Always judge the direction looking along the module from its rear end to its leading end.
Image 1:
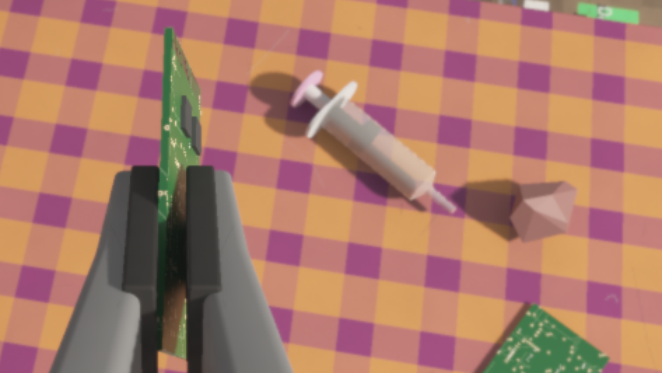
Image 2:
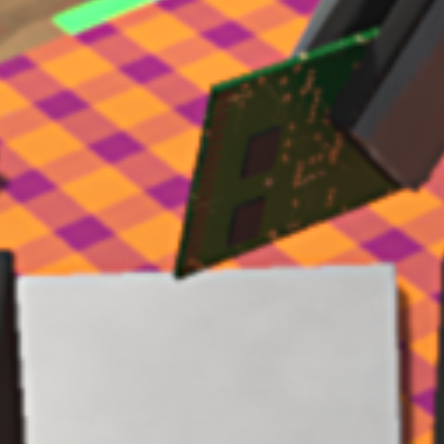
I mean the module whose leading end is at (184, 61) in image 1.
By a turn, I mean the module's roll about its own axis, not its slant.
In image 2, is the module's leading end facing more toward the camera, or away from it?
toward
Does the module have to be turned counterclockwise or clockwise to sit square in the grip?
clockwise
